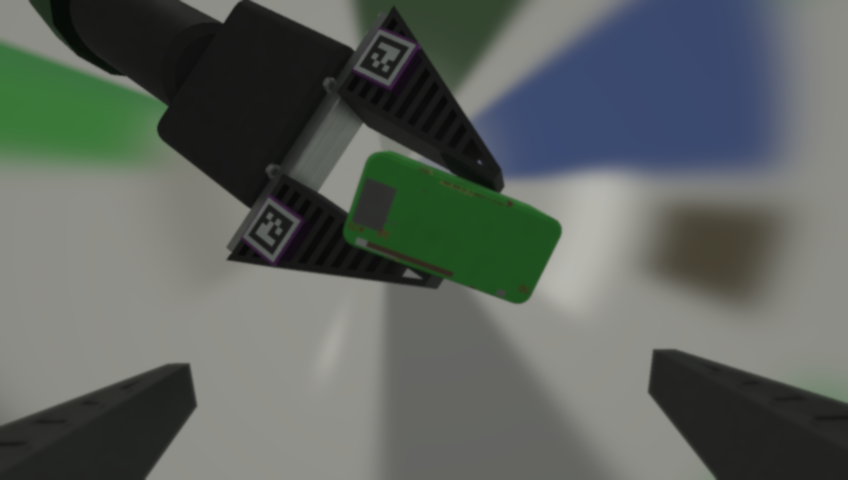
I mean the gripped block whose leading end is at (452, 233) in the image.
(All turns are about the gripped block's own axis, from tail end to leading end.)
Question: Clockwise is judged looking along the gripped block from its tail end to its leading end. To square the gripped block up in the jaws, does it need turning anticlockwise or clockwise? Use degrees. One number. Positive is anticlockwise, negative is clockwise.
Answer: 13
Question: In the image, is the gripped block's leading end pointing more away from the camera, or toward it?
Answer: Toward
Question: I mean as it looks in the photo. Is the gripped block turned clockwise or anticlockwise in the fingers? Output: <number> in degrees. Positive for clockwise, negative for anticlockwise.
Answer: -13
